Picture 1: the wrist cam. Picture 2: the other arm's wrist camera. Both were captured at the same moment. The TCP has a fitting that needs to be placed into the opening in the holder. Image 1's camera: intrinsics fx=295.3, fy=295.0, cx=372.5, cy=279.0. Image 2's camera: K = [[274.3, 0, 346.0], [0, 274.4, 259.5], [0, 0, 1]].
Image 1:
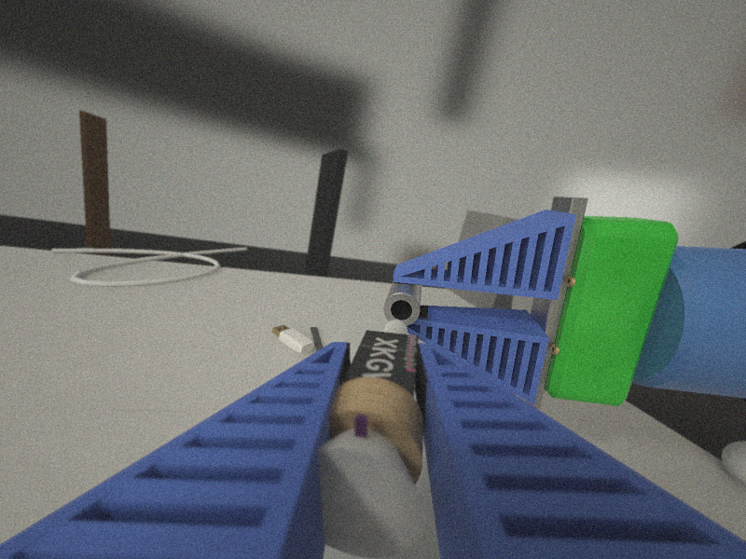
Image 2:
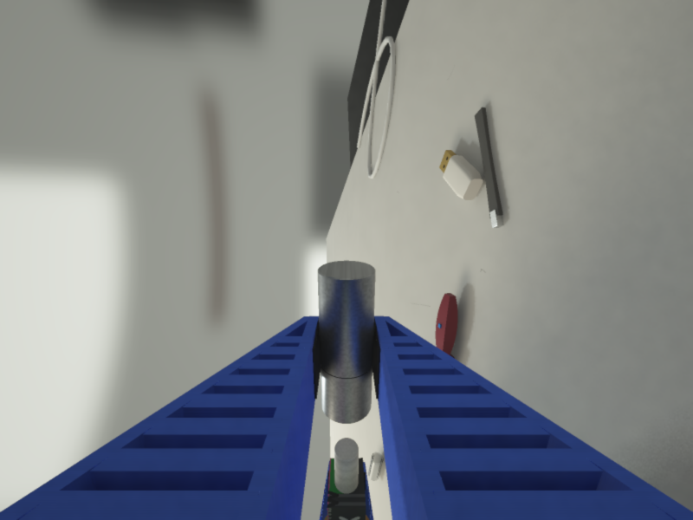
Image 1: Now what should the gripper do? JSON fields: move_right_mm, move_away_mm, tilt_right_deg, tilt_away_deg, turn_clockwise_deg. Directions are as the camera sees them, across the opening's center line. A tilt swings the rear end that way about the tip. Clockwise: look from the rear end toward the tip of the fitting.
{"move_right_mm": 0.2, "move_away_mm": 0.0, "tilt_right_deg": 0, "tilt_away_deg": 0, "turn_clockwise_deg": 0}
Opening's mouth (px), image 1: (401, 310)
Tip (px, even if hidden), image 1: (396, 329)
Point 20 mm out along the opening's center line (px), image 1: (396, 328)
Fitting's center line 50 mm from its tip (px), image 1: (374, 420)
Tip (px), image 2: (346, 448)
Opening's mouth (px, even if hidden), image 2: (346, 403)
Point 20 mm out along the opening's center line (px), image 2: (346, 447)
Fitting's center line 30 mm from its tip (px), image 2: (346, 505)
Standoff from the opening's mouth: 20.6 mm
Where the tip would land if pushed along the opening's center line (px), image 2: (346, 403)
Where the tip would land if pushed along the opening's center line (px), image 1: (400, 310)
